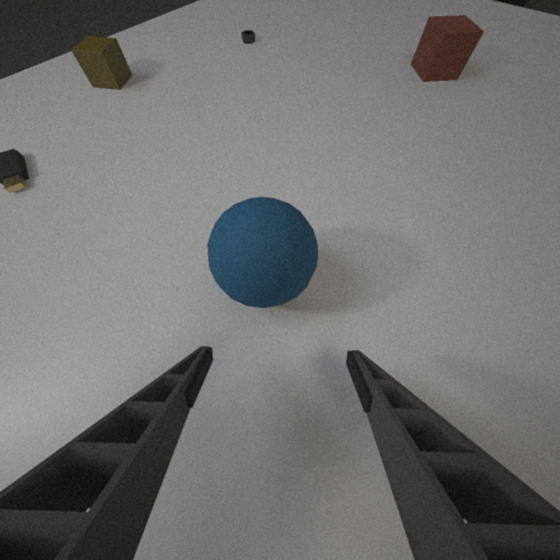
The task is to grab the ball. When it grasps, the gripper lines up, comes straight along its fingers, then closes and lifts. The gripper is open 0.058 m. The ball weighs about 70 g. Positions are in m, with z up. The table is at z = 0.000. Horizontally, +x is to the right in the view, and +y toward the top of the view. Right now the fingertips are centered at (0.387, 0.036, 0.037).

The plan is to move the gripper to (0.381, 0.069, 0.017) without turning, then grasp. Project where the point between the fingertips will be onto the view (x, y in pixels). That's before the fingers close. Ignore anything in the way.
(268, 299)

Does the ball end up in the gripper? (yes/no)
no

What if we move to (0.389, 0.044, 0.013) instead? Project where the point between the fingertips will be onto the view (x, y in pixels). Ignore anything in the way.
(283, 347)

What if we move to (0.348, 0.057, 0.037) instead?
(197, 309)

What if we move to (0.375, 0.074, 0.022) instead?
(257, 288)

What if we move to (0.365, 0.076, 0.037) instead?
(235, 273)
